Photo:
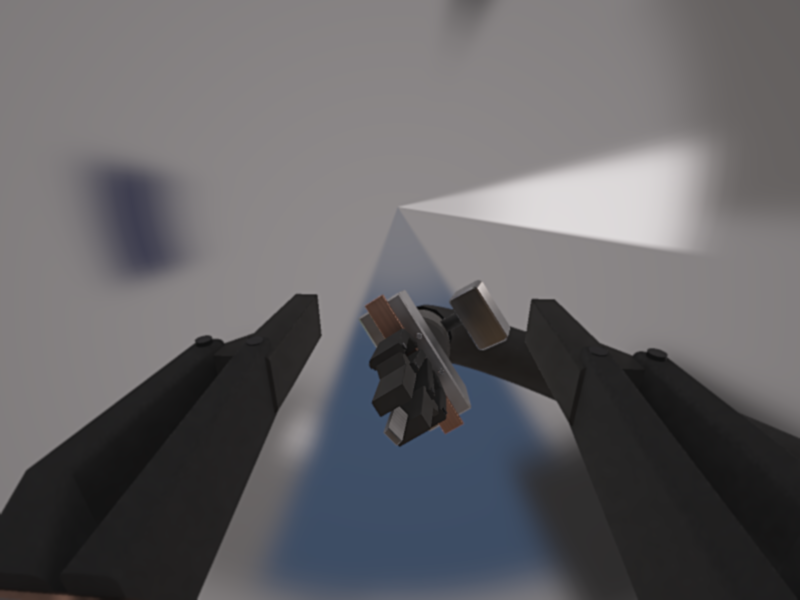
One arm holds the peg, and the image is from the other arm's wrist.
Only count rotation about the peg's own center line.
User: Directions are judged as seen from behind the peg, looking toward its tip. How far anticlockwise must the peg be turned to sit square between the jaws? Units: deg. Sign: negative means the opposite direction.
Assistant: 14
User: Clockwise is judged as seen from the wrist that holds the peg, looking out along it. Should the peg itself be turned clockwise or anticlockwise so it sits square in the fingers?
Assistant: Anticlockwise
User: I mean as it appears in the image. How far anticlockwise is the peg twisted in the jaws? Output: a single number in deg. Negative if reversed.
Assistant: 14
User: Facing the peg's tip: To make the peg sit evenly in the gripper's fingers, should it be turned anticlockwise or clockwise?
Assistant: Clockwise
